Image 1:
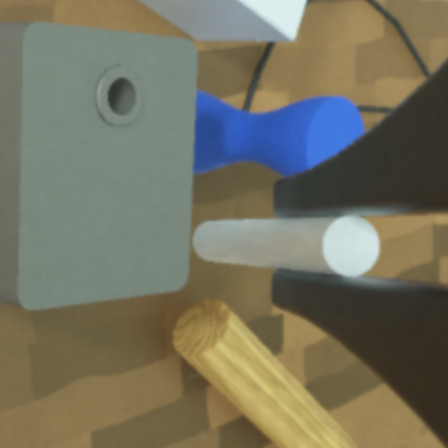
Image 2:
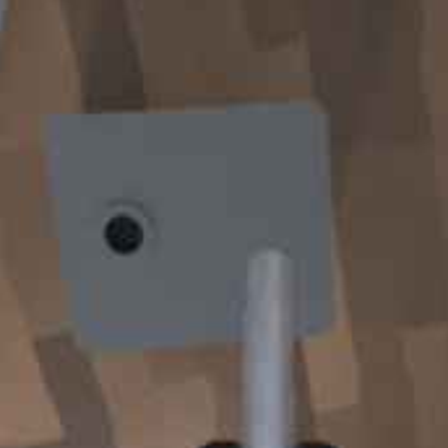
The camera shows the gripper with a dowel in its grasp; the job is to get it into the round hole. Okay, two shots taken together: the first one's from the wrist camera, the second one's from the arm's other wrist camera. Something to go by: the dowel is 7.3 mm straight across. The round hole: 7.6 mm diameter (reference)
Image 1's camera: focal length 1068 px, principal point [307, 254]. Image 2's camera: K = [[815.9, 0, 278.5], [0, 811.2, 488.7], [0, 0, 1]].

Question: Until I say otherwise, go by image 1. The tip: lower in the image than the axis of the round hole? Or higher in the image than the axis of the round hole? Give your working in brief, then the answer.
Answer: Tip at [212, 241], round hole at [122, 96]
Gap along the axis ≈ 32.1 mm
Pushed straight in, it lands at [97, 221]
Its miss has a component of 126.5 px toward the bottom of the picture
Scale that way ≈ 4.97 px/mm
Offset = 126.5 / 4.97 = 25.5 mm
Final answer: lower
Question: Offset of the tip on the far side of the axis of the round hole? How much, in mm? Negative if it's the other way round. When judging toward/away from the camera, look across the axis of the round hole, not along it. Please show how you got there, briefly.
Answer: Tip at [212, 241], round hole at [122, 96]
Gap along the axis ≈ 32.1 mm
Pushed straight in, it lands at [97, 221]
Its miss has a component of 11.5 px nearer to the camera
Scale that way ≈ 3.83 px/mm
Offset = 11.5 / 3.83 = 3.0 mm
Final answer: -3.0
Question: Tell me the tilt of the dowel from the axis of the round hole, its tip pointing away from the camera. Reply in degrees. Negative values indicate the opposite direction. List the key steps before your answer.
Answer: If it were straight, the dowel would be seen about 47° from end-on
It's seen about 14° from end-on
Its back end leans 47 - 14 = 33° nearer to the camera, so its tip points further from the camera
Final answer: 33
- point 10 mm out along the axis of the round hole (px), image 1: [156, 98]
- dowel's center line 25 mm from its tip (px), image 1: [250, 242]
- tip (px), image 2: [268, 268]
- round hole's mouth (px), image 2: [123, 234]
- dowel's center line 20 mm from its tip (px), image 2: [268, 352]
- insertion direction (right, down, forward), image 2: [-0.12, -0.35, 0.93]
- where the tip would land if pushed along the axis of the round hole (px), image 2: [251, 253]
